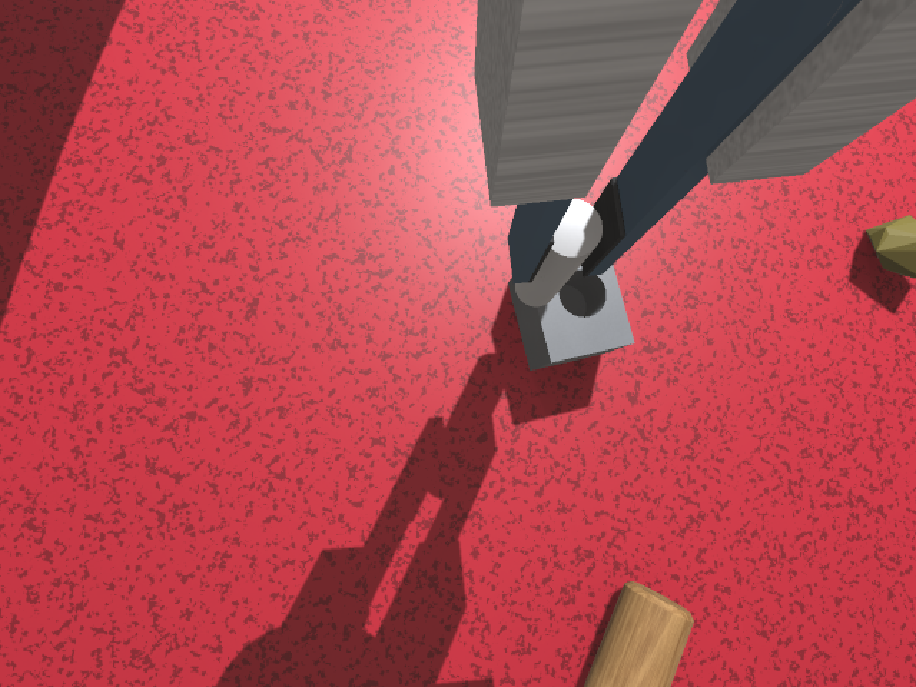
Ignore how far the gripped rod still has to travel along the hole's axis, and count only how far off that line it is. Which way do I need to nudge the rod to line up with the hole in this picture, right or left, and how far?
Right, 18.9 mm
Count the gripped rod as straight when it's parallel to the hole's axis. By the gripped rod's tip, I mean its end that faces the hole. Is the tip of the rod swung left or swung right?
It's swung right.
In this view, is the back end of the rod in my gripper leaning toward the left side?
Yes
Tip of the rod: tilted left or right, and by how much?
Right by 6°
